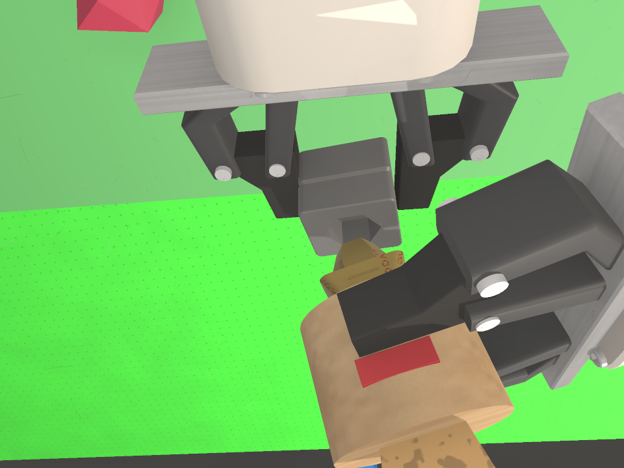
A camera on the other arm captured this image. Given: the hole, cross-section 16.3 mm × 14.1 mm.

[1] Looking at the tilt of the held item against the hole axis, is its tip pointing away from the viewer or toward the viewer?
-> Away

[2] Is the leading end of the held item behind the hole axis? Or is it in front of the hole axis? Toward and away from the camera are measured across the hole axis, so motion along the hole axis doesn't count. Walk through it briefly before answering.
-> Tip at (354,249), hole at (352,230)
Gap along the axis ≈ 8.9 mm
Pushed straight in, it lands at (352,221)
Its miss has a component of 9.1 px toward the viewer
Scale that way ≈ 1.99 px/mm
Offset = 9.1 / 1.99 = 4.6 mm
So: In front

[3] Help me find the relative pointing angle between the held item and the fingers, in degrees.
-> 90°

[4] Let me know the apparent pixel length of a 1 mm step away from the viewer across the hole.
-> 1.9

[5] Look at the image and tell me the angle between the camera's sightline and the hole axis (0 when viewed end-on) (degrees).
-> 57°

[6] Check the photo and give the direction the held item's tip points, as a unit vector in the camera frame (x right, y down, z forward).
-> [-0.24, -0.78, 0.58]

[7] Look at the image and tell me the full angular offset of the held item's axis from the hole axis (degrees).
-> 13°
